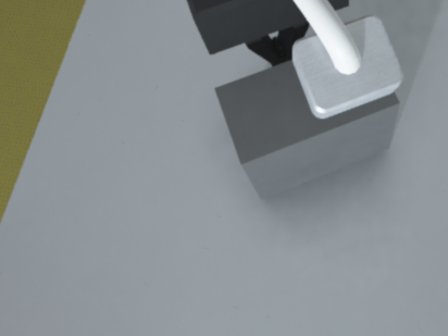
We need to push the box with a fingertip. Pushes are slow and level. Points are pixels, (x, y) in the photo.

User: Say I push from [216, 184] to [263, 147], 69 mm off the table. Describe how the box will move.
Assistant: It slides along with almost no turn.
